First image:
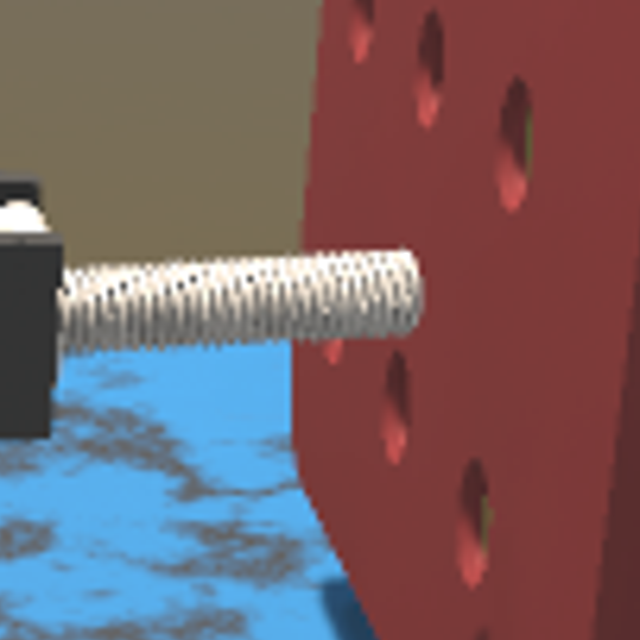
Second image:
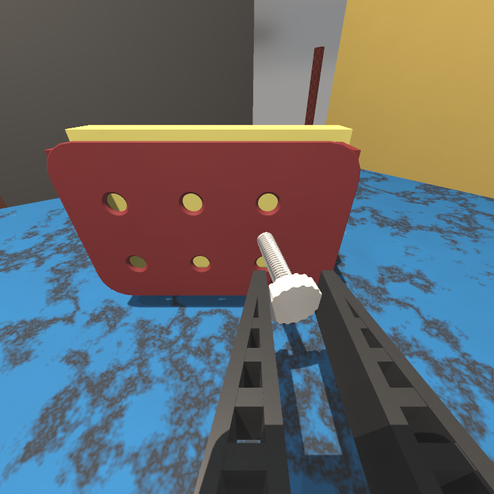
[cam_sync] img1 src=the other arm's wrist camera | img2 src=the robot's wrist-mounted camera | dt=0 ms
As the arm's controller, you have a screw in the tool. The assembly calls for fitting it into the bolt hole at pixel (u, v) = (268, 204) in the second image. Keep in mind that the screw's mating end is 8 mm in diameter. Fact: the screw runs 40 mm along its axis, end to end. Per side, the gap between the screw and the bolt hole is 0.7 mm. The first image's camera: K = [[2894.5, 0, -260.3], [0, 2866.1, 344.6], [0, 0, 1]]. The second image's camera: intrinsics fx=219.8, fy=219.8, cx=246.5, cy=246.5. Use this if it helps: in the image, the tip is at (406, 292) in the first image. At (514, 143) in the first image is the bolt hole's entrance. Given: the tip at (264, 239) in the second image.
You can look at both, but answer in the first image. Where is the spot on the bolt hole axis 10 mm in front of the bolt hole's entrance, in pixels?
(399, 139)

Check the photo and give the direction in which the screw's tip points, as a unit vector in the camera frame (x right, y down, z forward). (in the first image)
[0.99, -0.06, 0.15]

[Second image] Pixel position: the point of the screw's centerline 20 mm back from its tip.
(277, 266)

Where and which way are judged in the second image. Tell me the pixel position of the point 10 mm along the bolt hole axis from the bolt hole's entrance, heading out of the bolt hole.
(270, 213)

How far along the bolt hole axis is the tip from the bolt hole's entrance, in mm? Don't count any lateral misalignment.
7.8 mm

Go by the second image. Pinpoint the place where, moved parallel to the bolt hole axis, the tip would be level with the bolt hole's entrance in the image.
(263, 230)

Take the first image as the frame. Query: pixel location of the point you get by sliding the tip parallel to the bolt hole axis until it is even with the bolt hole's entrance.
(493, 295)

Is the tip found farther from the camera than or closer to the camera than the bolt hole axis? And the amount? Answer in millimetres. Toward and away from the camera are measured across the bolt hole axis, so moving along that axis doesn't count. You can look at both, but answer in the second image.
13.8 mm farther

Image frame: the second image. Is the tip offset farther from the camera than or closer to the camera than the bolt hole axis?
Farther

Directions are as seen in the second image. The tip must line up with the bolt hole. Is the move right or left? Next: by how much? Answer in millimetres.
4.1 mm right

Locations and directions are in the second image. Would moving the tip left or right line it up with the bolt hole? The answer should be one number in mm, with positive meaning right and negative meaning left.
4.1

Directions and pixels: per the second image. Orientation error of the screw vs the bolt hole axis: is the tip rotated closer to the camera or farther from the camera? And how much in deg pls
4° closer

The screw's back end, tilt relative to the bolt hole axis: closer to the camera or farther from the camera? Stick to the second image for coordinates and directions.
Farther

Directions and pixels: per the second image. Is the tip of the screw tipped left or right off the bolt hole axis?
Left

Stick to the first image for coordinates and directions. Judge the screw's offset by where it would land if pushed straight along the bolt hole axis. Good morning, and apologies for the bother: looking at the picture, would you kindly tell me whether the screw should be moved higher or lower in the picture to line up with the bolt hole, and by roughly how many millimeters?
Higher, by 13.6 mm
